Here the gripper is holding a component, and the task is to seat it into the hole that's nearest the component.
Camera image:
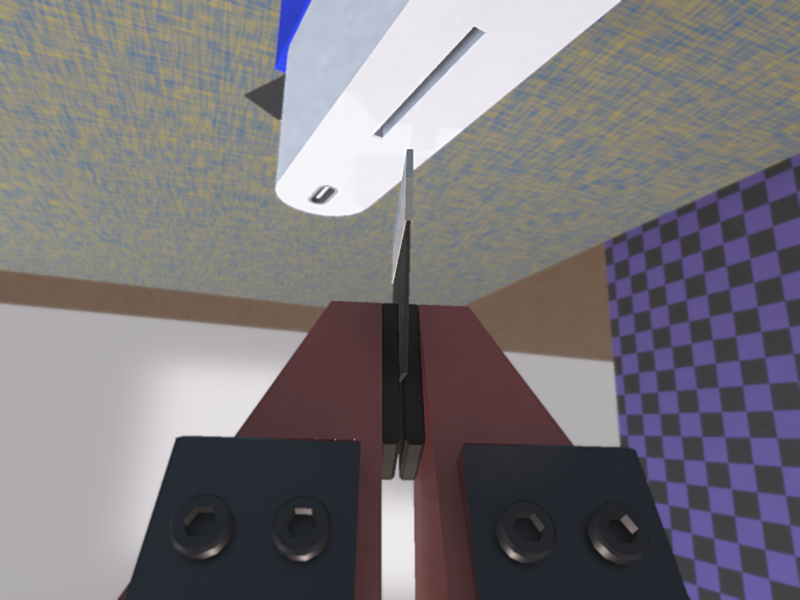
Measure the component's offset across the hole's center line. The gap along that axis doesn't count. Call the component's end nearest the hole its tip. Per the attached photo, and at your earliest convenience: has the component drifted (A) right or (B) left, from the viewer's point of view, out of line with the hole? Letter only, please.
B
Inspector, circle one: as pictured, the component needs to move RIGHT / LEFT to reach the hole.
Right
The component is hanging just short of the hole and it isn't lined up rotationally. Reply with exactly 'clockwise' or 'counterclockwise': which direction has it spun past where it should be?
counterclockwise
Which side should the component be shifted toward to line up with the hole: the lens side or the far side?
the lens side
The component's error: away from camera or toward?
Away from the camera.
